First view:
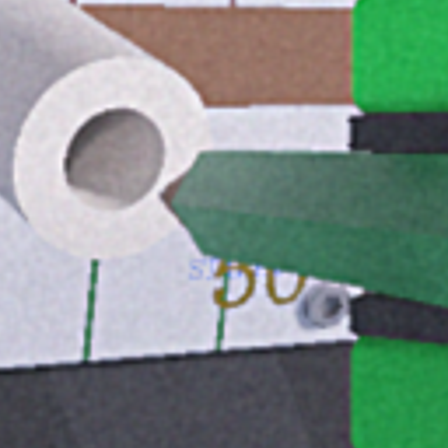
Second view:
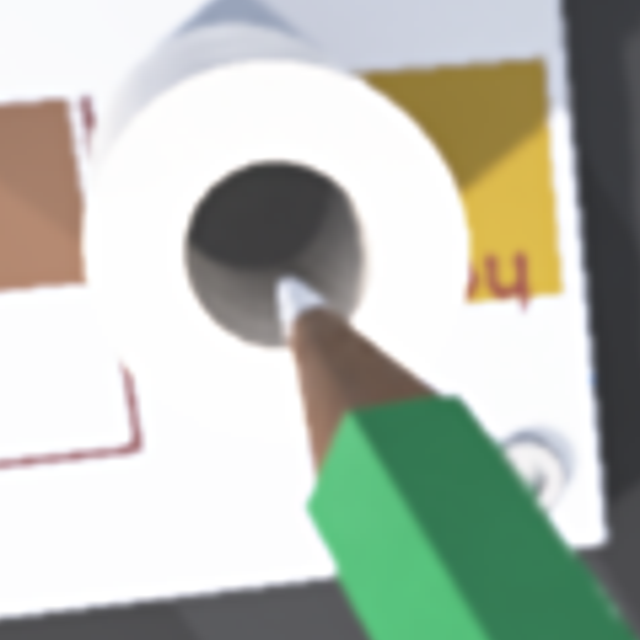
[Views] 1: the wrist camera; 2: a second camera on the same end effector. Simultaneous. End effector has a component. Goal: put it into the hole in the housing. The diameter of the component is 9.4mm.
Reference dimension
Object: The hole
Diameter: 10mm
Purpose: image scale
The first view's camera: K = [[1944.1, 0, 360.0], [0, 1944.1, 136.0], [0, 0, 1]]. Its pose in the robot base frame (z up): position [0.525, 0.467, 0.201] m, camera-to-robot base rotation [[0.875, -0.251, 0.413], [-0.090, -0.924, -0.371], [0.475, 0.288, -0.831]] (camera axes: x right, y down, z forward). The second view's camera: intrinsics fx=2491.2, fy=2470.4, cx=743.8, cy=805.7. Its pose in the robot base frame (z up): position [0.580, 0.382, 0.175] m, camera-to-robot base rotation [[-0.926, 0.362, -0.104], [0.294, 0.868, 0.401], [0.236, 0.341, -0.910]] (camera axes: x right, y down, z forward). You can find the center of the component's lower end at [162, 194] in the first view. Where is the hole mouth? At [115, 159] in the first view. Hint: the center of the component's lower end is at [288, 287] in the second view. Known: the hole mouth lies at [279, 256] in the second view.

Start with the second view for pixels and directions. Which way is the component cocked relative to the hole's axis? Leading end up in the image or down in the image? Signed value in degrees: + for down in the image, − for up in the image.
-16.1
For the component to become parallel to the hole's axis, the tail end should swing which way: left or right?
left
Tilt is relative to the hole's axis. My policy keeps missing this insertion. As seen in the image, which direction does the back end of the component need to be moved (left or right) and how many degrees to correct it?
Left, 9.7 degrees
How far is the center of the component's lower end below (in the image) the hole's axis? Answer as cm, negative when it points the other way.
0.0
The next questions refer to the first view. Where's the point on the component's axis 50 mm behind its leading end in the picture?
[368, 216]
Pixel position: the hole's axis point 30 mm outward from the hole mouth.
[257, 273]
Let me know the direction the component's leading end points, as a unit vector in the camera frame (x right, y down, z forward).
[-0.35, 0.00, 0.94]
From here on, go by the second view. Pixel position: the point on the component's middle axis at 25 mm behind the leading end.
[446, 544]
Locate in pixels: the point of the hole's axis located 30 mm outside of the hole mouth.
[328, 358]
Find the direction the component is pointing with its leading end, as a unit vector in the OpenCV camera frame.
[-0.39, -0.57, 0.73]
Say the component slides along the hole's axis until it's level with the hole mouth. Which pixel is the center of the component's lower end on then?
[274, 257]
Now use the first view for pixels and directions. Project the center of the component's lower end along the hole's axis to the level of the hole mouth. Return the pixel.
[117, 159]
